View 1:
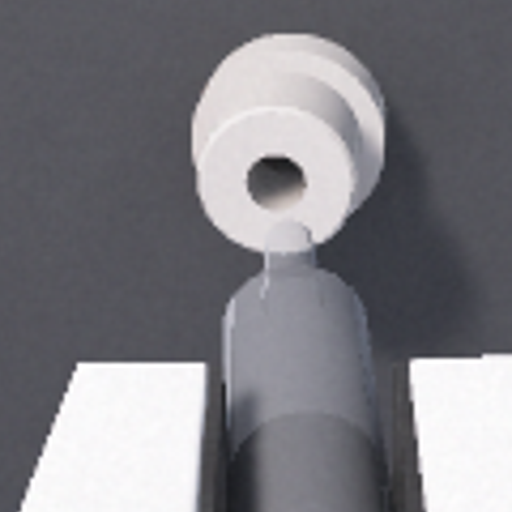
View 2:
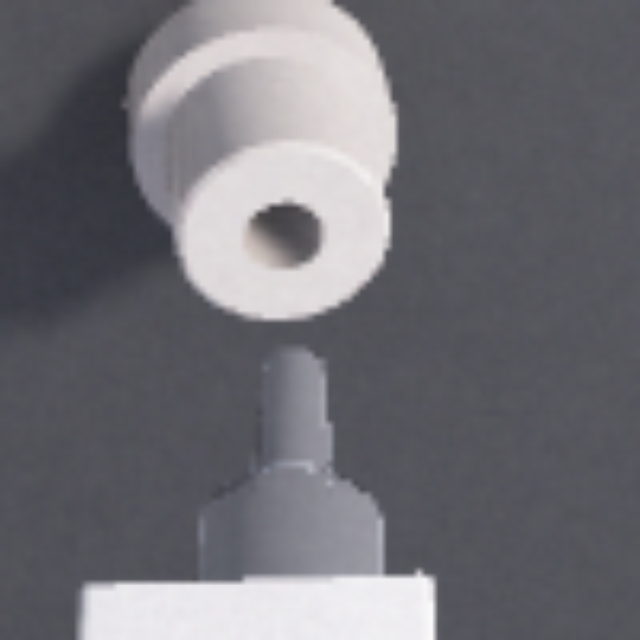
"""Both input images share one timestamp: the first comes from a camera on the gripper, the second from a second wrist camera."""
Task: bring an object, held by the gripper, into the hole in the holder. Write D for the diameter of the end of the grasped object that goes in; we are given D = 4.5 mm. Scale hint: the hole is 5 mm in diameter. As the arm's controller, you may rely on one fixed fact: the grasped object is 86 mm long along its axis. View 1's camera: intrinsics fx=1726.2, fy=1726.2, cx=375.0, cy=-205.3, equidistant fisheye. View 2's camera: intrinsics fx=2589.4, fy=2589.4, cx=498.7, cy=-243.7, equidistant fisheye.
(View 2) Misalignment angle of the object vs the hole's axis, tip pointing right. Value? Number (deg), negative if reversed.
8.5

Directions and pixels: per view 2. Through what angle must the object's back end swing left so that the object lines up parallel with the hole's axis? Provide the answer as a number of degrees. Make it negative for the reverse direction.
-8.5

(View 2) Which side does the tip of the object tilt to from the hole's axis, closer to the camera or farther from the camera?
closer

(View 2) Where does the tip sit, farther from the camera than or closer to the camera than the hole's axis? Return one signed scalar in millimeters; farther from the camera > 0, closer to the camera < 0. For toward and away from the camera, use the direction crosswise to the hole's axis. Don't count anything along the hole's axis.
1.9

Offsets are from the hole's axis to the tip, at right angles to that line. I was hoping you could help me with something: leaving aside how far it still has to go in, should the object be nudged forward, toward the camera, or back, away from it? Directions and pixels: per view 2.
forward

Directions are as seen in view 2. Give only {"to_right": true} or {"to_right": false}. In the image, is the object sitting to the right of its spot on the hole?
{"to_right": false}

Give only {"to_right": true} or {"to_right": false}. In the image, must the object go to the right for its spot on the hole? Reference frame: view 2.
{"to_right": true}
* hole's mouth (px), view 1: [276, 183]
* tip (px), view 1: [289, 239]
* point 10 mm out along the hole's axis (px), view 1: [263, 226]
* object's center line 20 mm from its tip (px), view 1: [299, 384]
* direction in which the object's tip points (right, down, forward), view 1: [-0.08, -0.25, 0.96]
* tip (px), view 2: [293, 370]
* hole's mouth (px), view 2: [283, 236]
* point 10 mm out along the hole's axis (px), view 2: [303, 332]
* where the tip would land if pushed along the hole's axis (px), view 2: [272, 264]
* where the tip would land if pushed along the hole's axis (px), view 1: [300, 192]
